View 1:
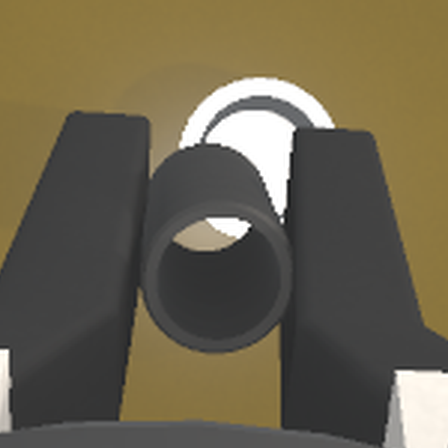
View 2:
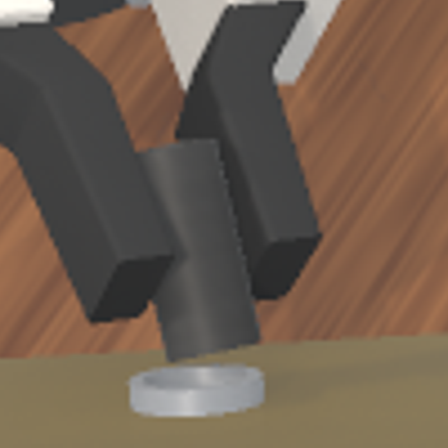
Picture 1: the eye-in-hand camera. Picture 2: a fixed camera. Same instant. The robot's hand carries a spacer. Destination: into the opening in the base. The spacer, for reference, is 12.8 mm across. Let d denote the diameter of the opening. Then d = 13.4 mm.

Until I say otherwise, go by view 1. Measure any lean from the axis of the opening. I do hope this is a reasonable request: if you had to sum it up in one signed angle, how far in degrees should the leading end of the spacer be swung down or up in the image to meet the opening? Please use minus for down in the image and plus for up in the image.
-13°
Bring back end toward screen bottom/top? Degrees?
Toward screen top, 13°
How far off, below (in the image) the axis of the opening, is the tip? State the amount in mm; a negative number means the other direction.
5
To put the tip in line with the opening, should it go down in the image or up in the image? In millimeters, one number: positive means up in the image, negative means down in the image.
5
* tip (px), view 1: (206, 203)
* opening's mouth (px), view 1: (260, 158)
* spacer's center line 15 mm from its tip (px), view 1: (213, 241)
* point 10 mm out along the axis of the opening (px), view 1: (264, 154)
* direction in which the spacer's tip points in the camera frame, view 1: [-0.13, -0.08, 0.99]
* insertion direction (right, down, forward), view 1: [-0.09, 0.16, 0.98]
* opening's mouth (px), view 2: (195, 377)
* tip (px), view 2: (215, 353)
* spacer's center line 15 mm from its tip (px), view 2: (188, 238)
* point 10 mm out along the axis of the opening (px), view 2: (189, 299)
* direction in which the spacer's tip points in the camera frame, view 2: [0.21, 0.96, 0.21]
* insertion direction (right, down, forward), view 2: [0.03, 0.93, 0.37]
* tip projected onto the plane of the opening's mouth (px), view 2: (216, 365)
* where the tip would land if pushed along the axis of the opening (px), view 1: (206, 203)
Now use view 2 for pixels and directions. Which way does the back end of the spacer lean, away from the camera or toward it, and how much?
Away from the camera, 11 degrees.
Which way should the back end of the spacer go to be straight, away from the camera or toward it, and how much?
Toward the camera, 11 degrees.
